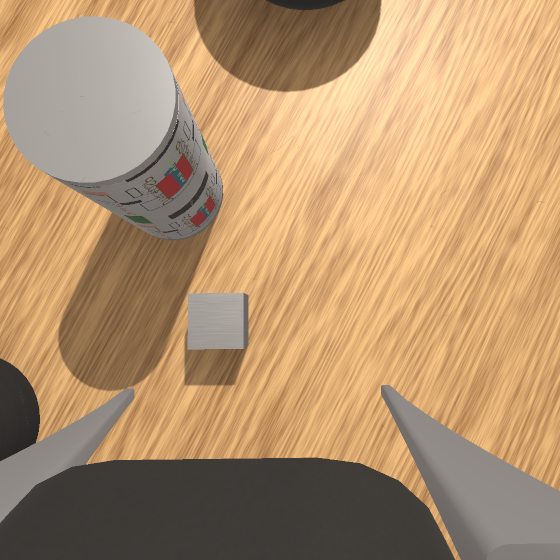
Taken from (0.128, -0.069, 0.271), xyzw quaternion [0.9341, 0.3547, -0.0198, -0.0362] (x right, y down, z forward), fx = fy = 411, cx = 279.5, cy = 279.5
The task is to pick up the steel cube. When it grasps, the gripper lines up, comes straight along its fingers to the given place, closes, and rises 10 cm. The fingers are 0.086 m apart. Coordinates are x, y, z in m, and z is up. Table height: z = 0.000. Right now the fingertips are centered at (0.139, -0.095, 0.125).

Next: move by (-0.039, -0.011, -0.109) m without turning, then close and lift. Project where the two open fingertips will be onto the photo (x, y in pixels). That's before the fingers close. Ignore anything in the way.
(140, 330) and (279, 328)

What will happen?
It's held firmly, and lifts cleanly.

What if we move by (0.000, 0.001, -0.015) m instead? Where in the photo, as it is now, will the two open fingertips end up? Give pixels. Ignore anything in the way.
(151, 382) and (374, 379)

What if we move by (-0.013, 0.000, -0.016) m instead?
(124, 362) and (345, 359)
